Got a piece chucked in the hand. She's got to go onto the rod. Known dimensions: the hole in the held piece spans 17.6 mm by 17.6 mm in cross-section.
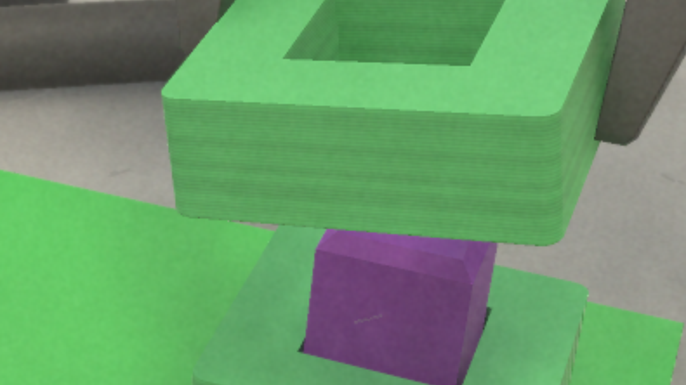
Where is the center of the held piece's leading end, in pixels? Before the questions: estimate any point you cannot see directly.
[405, 143]

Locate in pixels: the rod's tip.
[412, 216]

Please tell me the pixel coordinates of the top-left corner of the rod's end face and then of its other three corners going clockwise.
[367, 175], [487, 200], [462, 259], [336, 231]

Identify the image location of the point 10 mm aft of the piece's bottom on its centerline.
[399, 52]

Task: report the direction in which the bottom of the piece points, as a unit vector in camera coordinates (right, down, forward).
[0.18, 0.87, 0.45]

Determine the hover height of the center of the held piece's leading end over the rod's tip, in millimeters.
14

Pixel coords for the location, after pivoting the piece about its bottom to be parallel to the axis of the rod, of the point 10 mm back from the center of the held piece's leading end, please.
[418, 53]

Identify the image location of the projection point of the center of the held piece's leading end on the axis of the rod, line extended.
[429, 103]

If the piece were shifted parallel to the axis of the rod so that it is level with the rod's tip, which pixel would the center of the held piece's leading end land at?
[389, 258]

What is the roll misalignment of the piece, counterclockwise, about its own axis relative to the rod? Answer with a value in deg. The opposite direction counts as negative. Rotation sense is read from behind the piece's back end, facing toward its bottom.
-1

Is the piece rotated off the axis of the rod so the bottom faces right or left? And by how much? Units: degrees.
10 degrees right

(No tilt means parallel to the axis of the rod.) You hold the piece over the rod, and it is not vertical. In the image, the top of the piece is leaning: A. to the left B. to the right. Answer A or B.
A

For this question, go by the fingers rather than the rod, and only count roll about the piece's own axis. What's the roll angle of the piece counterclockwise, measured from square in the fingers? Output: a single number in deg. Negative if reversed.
0

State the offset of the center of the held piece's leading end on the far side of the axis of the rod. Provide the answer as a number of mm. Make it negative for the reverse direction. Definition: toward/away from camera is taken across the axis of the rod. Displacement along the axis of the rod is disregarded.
-9

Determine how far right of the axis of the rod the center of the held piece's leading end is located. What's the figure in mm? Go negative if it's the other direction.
-2

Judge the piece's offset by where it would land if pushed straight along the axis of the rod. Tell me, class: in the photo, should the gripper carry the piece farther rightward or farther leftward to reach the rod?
It should carry it farther rightward.
